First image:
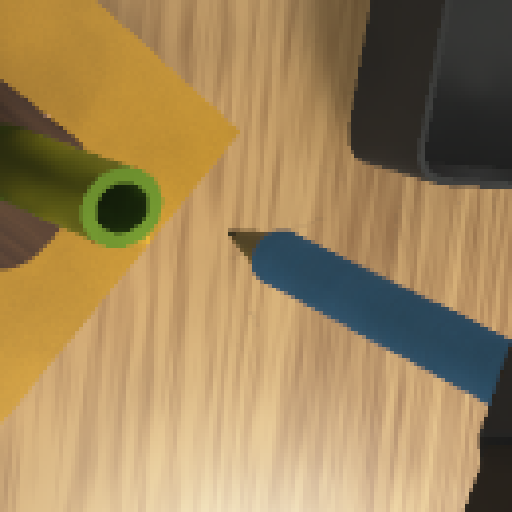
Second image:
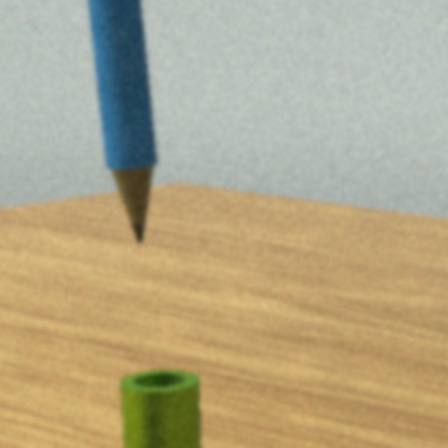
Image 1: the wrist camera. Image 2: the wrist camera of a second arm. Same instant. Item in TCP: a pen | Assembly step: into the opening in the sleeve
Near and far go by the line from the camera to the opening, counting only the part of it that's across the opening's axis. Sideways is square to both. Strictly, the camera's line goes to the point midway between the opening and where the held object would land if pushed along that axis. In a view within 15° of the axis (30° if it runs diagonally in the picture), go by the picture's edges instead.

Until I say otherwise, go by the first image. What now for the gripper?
Tilt the pen's tail end 4° toward the top of the picture and 2° to the near side, pivoting on its leading end. Shift the pen 3 mm toward the bottom of the picture and 4 mm to the near side. Then guide it straight in.
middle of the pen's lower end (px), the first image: (230,232)
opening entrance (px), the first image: (122,208)
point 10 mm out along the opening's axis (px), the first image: (148,218)
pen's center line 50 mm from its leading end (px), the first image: (405,322)
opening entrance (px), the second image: (160,380)
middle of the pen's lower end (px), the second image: (140,243)
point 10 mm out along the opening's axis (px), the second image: (158,332)
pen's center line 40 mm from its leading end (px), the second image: (117,30)
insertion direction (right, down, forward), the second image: [-0.04, 0.97, 0.25]
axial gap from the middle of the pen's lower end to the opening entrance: 29 mm
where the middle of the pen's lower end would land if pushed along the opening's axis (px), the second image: (146,387)
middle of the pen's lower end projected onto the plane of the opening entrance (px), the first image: (149,200)
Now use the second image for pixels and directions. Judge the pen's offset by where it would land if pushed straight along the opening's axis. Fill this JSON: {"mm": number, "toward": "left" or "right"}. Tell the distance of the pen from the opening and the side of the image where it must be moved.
{"mm": 3, "toward": "right"}
